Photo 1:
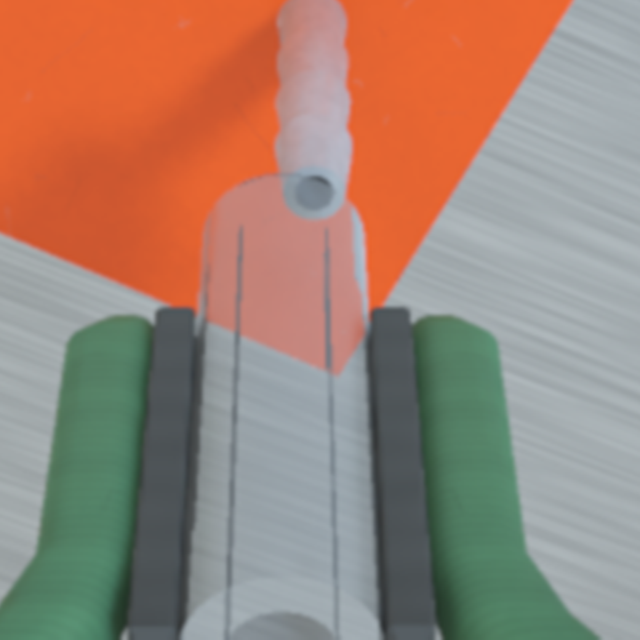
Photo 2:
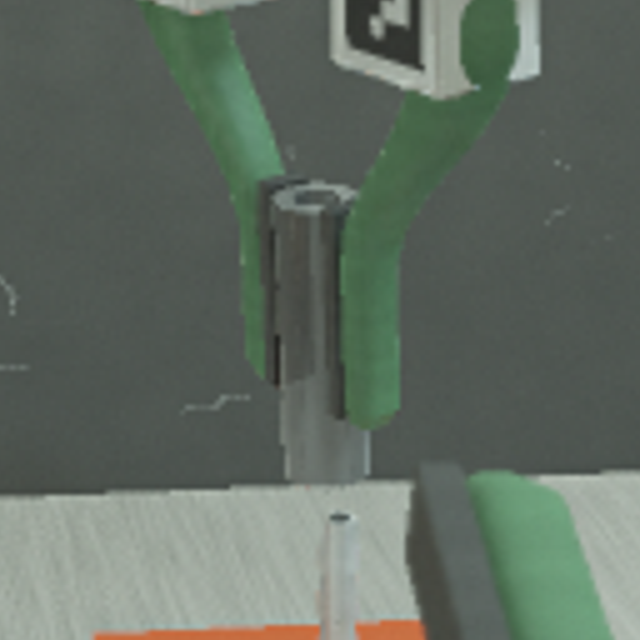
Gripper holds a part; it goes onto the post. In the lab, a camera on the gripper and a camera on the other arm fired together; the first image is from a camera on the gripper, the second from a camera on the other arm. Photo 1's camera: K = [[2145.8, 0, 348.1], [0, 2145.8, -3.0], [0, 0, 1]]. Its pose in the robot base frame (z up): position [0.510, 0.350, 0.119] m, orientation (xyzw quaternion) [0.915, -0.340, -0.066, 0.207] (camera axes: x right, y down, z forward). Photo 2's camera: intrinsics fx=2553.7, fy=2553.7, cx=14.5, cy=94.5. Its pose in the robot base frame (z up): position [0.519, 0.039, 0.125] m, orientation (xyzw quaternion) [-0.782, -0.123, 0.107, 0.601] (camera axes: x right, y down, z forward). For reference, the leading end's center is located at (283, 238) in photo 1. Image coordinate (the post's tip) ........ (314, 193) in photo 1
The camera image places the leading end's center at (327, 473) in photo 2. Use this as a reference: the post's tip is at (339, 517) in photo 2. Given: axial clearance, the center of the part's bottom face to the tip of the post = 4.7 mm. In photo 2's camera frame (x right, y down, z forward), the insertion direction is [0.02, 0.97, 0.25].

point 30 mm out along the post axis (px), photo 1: (317, 509)
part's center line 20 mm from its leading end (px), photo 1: (282, 467)
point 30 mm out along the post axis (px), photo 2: (342, 262)
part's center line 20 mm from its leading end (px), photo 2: (320, 306)
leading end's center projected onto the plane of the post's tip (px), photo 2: (327, 512)
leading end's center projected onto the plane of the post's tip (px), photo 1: (283, 197)

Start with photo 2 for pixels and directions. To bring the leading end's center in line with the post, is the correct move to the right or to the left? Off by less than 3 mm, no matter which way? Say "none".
none

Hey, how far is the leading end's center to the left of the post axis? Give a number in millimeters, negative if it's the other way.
1.3

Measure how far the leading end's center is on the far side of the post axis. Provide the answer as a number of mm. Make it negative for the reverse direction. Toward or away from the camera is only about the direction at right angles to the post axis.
1.3

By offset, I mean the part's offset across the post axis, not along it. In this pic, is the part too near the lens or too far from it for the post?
Too far

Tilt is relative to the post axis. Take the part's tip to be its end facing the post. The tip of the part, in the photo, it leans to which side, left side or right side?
right

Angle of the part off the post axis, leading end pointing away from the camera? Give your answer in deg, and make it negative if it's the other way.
2

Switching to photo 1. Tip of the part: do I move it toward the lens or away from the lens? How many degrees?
Away from the lens, 4°
